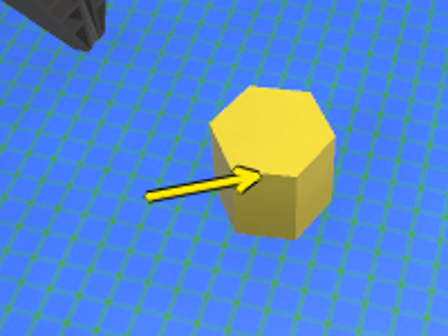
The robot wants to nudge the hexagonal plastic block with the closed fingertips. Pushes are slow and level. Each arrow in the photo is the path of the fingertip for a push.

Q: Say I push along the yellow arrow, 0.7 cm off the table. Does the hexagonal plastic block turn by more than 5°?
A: Yes.
